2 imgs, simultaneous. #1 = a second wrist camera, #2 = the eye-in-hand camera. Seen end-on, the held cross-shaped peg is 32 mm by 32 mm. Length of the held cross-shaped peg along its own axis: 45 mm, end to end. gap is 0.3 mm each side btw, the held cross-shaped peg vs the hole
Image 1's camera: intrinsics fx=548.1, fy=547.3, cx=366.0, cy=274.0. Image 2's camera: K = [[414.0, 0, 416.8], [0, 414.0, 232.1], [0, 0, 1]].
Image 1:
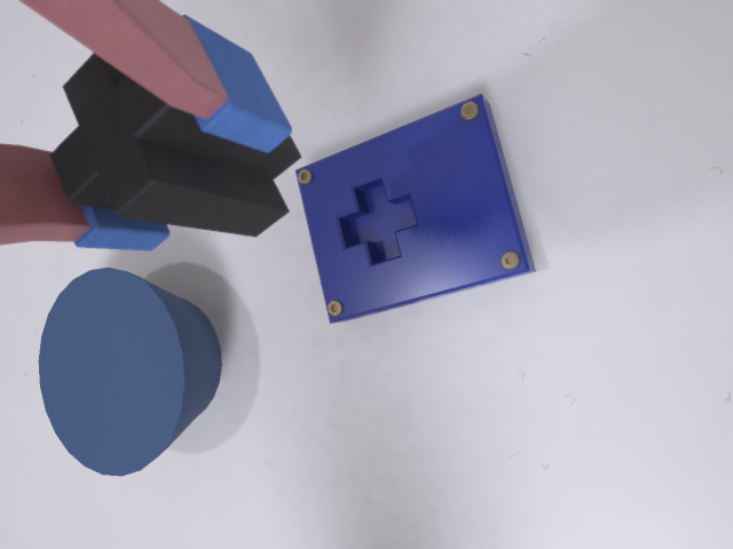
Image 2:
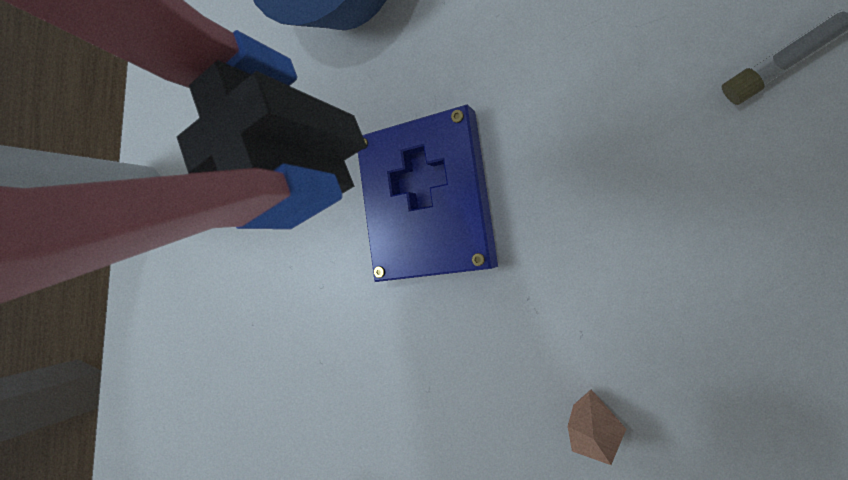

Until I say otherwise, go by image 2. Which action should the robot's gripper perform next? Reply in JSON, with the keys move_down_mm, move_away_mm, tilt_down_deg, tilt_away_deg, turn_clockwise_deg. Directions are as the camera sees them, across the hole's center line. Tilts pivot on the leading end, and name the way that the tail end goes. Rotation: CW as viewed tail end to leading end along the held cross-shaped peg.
{"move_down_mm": -0.3, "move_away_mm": 4.2, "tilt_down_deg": 0, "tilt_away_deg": 1, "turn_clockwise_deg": 16}
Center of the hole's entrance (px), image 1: (375, 220)
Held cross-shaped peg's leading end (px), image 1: (249, 174)
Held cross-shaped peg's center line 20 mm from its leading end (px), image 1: (195, 158)
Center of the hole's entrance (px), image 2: (416, 177)
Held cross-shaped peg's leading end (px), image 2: (326, 154)
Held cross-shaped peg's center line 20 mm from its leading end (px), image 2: (286, 143)
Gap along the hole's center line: 83 mm
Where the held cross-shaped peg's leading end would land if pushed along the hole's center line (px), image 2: (423, 180)
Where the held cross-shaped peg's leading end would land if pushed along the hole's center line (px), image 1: (377, 210)
